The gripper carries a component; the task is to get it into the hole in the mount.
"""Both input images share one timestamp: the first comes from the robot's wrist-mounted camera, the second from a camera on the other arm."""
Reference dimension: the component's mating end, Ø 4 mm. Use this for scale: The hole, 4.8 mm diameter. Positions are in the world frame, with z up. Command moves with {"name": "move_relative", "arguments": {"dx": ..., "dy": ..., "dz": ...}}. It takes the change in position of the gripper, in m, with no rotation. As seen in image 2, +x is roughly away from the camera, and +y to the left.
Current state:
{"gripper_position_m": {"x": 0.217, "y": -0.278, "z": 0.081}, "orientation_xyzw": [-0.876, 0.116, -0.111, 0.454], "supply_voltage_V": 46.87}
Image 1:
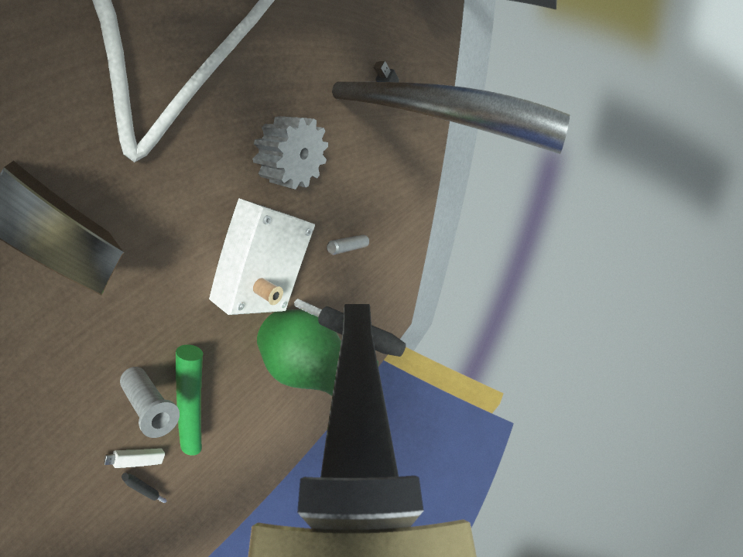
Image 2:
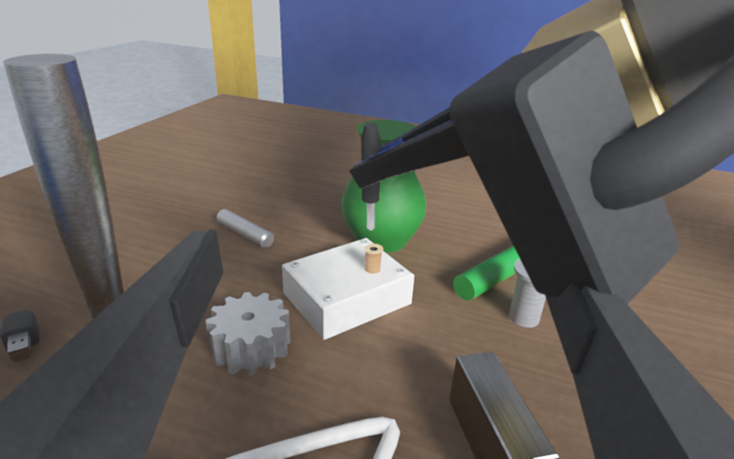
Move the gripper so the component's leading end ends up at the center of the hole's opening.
{"name": "move_relative", "arguments": {"dx": 0.002, "dy": -0.002, "dz": -0.014}}

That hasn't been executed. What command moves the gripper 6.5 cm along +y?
{"name": "move_relative", "arguments": {"dx": 0.000, "dy": 0.065, "dz": 0.000}}
